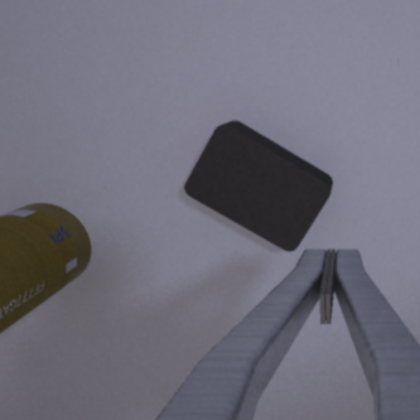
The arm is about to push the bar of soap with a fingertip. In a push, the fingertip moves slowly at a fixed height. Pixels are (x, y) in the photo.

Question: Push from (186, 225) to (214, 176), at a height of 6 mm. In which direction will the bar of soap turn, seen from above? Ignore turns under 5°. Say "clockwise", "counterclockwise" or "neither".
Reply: clockwise
